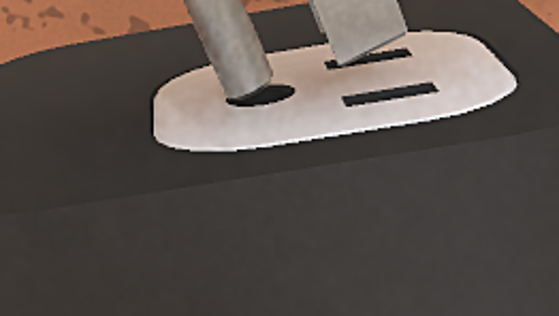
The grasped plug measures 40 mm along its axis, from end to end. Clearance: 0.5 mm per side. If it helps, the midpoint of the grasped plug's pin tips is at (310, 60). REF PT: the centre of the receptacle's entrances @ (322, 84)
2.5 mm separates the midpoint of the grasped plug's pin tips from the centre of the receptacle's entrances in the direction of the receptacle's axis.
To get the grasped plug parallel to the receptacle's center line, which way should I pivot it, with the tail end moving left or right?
Right

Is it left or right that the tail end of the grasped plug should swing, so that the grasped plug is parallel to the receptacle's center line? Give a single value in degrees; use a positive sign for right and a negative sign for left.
18

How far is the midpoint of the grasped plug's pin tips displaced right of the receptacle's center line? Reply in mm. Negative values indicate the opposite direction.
-1.0

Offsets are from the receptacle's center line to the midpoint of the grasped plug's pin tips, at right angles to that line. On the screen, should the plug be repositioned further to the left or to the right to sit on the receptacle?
It should be repositioned further to the right.

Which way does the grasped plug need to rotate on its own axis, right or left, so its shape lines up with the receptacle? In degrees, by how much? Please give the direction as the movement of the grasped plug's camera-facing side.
0 degrees
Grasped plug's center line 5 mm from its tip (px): (289, 9)
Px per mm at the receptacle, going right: 10.9
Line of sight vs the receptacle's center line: 74 degrees
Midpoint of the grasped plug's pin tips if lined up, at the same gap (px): (320, 57)
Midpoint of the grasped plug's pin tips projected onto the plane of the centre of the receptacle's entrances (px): (312, 87)
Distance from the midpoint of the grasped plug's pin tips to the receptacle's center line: 1.1 mm
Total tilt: 18 degrees
